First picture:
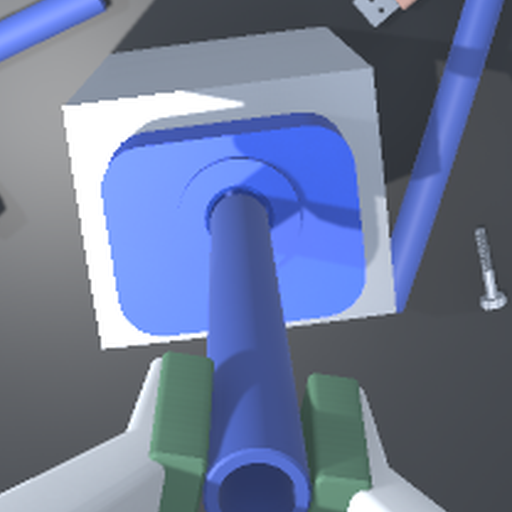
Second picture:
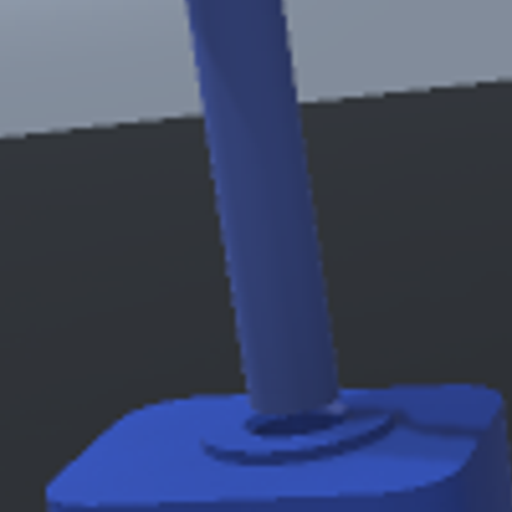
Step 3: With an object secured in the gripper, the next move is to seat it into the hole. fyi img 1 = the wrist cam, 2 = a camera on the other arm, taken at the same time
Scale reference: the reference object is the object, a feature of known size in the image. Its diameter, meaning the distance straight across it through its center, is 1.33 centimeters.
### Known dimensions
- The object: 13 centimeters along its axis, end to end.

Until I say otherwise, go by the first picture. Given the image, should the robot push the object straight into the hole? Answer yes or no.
Yes. It's lined up and straight, so slide it straight in.
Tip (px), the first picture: (239, 221)
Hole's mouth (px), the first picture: (239, 218)
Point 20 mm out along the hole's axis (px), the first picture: (241, 242)
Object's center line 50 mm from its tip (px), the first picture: (243, 289)
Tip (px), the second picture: (295, 400)
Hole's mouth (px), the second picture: (298, 418)
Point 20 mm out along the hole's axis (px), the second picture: (279, 288)
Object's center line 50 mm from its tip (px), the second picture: (244, 63)
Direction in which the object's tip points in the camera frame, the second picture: [0.09, 0.95, 0.31]
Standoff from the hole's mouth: 2.9 mm
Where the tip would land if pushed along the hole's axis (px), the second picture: (298, 418)
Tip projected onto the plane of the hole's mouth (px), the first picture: (239, 218)

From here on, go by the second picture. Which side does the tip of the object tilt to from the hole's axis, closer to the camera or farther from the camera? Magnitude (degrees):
0 degrees
